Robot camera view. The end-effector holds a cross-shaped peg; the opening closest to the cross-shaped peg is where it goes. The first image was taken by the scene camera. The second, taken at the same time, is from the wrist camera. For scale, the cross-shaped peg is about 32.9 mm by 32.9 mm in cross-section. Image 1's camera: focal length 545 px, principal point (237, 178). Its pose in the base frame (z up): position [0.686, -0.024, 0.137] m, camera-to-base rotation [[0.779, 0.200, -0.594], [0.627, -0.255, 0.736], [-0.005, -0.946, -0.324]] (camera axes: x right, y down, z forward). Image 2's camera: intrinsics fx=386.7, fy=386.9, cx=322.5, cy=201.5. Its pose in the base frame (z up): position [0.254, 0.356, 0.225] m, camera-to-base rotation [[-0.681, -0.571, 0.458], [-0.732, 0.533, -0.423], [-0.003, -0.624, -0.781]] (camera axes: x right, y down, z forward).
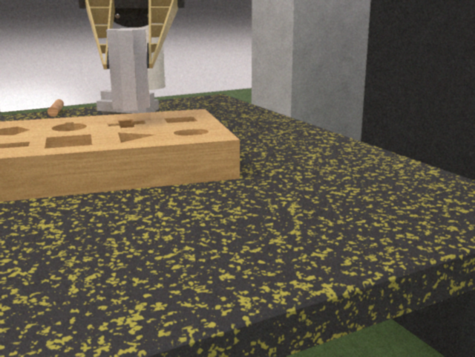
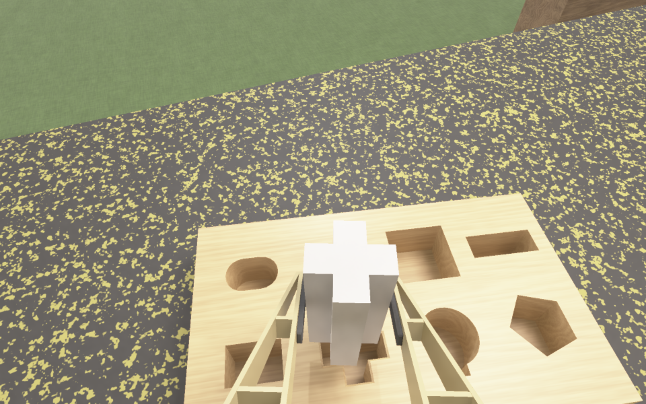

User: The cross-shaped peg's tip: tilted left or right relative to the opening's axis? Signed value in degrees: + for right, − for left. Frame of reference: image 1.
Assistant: 0.0

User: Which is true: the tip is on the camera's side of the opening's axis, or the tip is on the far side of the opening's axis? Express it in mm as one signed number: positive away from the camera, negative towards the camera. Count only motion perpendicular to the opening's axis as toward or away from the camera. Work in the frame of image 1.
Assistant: -4

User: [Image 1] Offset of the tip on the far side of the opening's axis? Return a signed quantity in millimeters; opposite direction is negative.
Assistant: -4

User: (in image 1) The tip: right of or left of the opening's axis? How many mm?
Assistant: 6 mm right

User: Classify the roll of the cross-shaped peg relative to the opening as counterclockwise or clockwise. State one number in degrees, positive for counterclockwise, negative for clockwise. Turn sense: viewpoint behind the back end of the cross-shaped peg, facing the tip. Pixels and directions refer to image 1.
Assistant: -8.9
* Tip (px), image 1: (131, 107)
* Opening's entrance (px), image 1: (126, 123)
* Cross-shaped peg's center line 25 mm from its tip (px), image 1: (129, 79)
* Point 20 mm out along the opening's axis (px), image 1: (124, 102)
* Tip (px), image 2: (343, 330)
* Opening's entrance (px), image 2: (353, 348)
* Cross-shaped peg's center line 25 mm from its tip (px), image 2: (345, 309)
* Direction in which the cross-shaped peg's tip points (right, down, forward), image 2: [0.00, 0.62, 0.78]
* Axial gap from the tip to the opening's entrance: 16 mm
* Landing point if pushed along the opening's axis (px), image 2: (341, 341)
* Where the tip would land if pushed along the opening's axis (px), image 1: (132, 124)
